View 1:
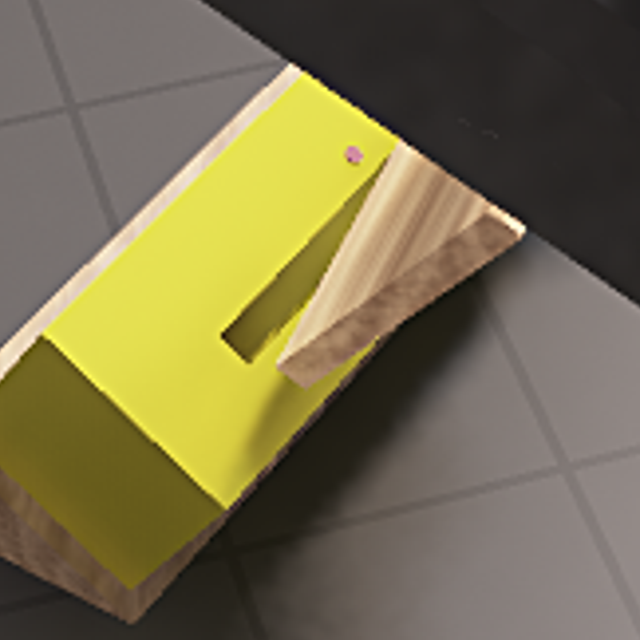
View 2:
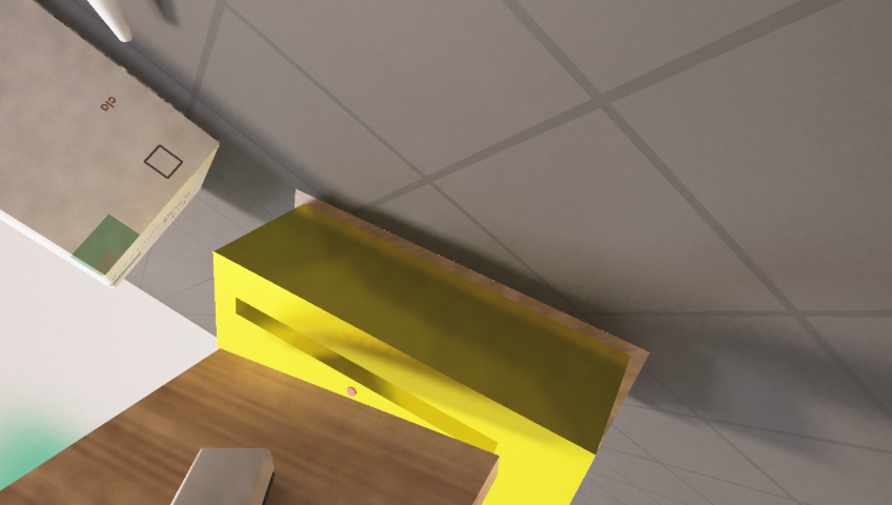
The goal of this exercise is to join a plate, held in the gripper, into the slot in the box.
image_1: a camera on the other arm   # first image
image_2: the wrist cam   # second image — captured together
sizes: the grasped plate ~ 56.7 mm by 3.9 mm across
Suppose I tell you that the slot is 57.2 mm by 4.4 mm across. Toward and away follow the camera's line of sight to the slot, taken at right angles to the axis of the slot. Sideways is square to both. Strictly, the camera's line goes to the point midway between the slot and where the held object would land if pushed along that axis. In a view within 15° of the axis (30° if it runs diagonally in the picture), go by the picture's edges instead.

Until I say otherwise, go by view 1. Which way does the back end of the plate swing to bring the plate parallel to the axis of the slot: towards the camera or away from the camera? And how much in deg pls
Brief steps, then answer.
If it were straight, the plate would be seen about 38° from end-on
It's seen about 38° from end-on
Its back end leans 38 - 38 = 0°
=> 0°
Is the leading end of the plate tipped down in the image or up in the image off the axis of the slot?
Up
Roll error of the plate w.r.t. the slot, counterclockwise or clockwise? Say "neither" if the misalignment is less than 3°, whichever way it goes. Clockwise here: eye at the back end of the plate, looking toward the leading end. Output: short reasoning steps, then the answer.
Across its leading end, its midline runs from (385,164) to (414,186)
Matched to the slot, that would run from (386,162) to (412,189)
So it's rolled about 12° counterclockwise
=> Counterclockwise
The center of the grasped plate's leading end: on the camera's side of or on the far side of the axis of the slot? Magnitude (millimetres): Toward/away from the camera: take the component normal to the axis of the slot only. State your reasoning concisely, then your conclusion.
View 1: leading end at (399,175), slot at (386,188)
View 2: leading end at (344,404), slot at (354,372)
Let g be the gap along the axis, d the offset away from view 1's camera, and s the offset downward in view 1
s ≈ 0.1 mm
In view 1 it looks 1.9 mm out along the axis: 0.61 g + 0.79 d = 1.9
In view 2 it looks 2.7 mm across the axis (down is positive): -0.92 d - 0.39 s = 2.7
Solving: g = 7.0 mm, d = -3.0 mm
=> 3.0 mm to the camera's side
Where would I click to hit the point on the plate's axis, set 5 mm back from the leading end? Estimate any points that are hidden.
(422,157)
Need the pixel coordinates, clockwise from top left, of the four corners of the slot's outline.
(509,27), (537,54), (248,365), (218,336)
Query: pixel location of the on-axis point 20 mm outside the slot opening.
(471,105)
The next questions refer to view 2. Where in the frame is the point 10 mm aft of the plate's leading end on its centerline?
(306,441)
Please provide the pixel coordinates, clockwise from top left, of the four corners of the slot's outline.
(235,296), (498,442), (492,458), (235,313)
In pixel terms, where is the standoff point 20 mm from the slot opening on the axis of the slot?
(278,447)
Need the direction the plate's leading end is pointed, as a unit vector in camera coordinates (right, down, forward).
[0.45, -0.36, 0.82]
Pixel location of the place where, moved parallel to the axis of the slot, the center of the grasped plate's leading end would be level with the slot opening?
(367,379)
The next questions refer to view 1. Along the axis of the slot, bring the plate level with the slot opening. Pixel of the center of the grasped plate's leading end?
(370,203)
